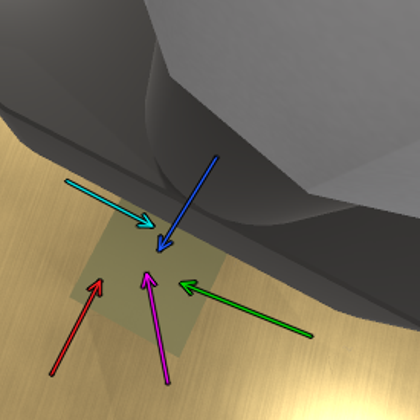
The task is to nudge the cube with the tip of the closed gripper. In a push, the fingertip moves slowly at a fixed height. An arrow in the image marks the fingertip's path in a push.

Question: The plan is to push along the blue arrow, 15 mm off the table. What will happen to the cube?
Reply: It slides along with almost no turn.
